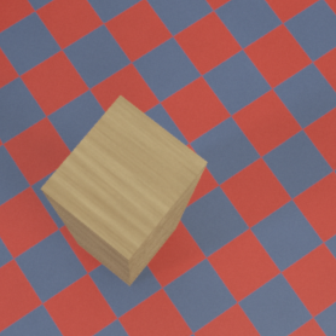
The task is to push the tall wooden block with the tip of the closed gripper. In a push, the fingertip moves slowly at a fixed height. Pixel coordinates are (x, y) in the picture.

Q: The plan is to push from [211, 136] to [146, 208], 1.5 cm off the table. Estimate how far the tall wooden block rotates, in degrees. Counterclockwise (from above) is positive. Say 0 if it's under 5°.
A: 0
